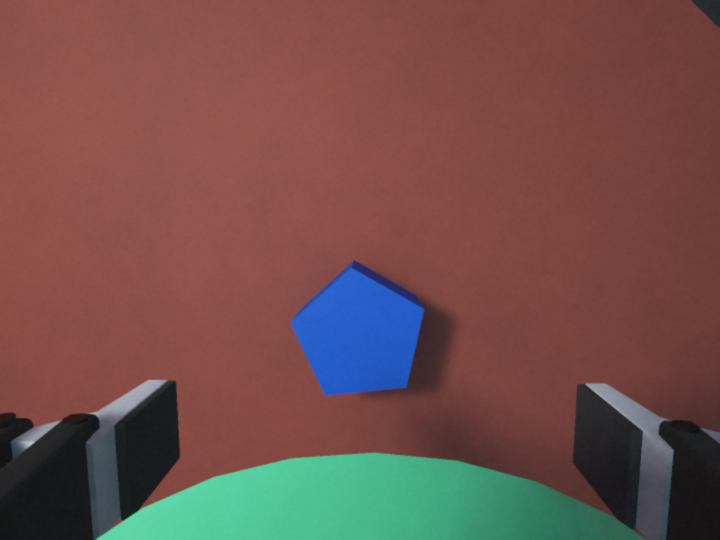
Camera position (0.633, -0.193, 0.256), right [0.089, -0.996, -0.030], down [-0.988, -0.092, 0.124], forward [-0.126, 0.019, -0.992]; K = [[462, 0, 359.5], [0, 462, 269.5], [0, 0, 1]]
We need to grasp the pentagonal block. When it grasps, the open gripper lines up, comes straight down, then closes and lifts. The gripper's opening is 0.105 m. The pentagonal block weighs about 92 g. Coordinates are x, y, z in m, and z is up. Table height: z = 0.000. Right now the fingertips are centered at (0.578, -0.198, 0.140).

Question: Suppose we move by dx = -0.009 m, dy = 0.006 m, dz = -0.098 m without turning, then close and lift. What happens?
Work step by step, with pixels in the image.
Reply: Open fingertips: (250, 344) and (469, 346)
Their height above the table: 0.042 m
Way in: clear.
Between the pads: nothing. They close 0.006 m short of it.
Answer: The fingers miss it, and close on air.

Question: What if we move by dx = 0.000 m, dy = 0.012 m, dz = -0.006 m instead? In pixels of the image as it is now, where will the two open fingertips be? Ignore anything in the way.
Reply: (144, 405) and (520, 409)

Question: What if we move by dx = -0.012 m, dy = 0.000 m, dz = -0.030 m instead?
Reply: (214, 412) and (530, 415)

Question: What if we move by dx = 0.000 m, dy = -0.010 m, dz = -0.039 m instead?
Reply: (252, 373) and (552, 375)

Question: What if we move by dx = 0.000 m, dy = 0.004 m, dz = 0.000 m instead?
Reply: (162, 417) and (557, 421)

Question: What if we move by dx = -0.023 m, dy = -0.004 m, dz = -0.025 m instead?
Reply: (219, 452) and (541, 457)

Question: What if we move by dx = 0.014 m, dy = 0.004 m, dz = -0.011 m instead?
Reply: (184, 353) and (551, 356)

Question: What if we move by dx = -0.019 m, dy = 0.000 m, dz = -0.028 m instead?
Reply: (212, 436) and (528, 440)

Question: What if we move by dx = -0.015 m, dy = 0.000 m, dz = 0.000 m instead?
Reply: (176, 471) and (565, 477)
